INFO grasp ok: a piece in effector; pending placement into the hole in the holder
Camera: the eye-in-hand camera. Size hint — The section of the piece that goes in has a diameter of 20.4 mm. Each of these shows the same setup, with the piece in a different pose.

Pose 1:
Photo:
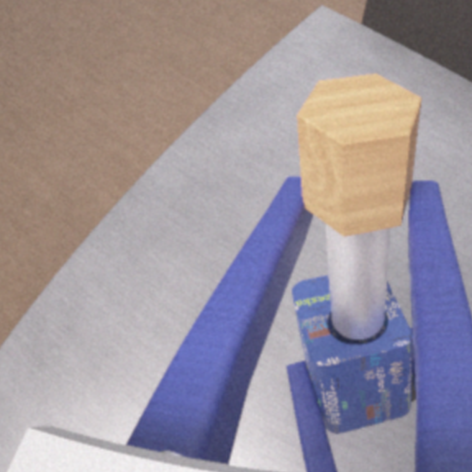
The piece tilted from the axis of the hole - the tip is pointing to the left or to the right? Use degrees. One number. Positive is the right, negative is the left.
-2
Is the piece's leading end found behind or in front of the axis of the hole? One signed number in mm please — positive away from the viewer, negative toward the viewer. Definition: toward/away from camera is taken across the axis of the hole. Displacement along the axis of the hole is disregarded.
-0.6

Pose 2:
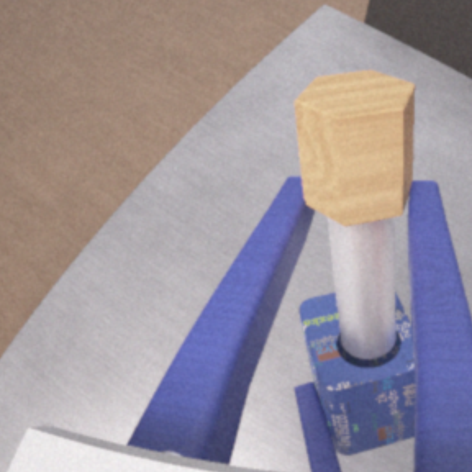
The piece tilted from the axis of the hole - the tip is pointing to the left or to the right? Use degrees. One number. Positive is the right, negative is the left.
0
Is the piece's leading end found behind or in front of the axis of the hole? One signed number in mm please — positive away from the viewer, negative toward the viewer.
0.5

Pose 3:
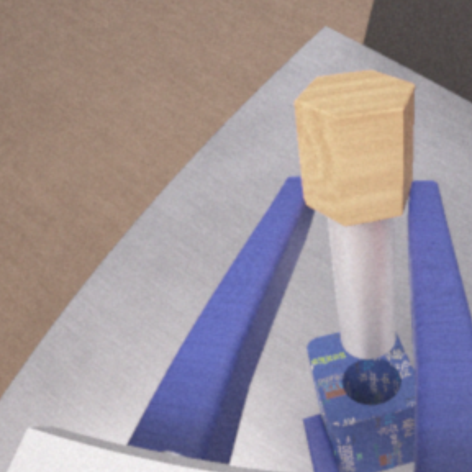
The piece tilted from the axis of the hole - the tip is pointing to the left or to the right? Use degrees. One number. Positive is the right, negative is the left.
0
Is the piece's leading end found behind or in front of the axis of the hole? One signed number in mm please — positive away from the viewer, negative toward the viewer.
0.0

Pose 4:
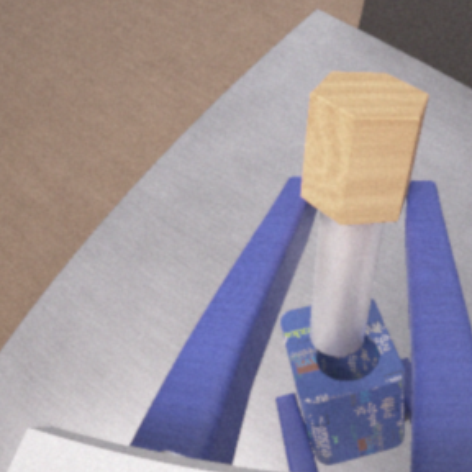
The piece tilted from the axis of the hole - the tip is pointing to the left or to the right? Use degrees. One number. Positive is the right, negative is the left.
-9
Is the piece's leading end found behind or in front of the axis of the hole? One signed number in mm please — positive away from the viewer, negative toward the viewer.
4.4

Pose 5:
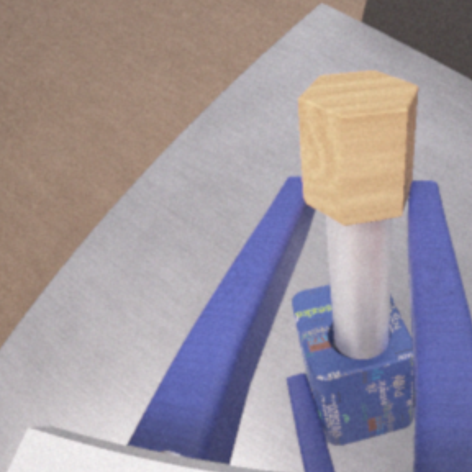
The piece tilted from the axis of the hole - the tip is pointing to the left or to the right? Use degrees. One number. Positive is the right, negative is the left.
-2
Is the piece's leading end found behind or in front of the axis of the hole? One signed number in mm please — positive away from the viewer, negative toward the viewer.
-5.0

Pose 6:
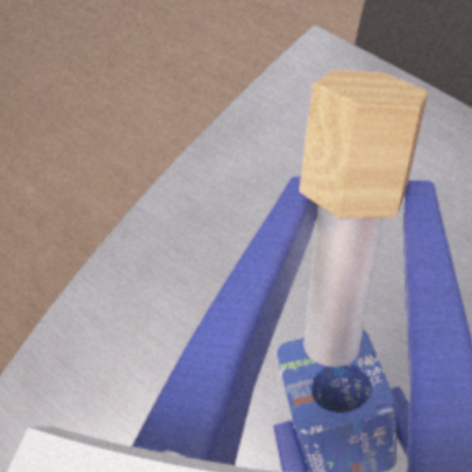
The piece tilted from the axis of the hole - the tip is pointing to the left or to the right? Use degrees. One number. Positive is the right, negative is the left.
-11
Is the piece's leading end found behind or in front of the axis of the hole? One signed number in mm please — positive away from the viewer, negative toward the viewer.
1.3

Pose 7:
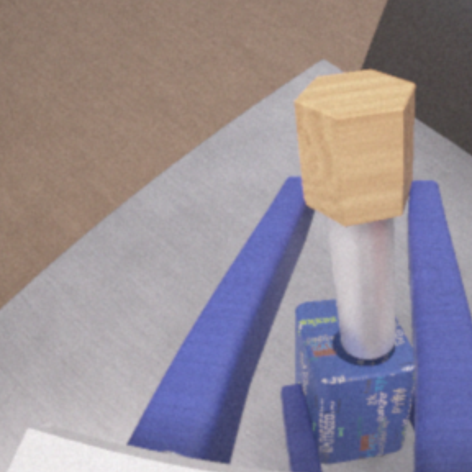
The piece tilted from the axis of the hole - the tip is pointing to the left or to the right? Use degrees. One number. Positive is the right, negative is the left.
7
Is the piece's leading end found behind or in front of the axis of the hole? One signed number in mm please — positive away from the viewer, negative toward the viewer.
-2.2

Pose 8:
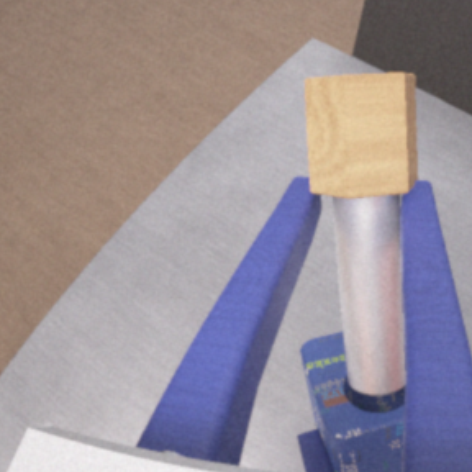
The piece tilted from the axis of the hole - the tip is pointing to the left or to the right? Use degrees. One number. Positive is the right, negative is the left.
1
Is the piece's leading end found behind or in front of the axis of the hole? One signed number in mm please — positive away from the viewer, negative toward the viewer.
-2.6
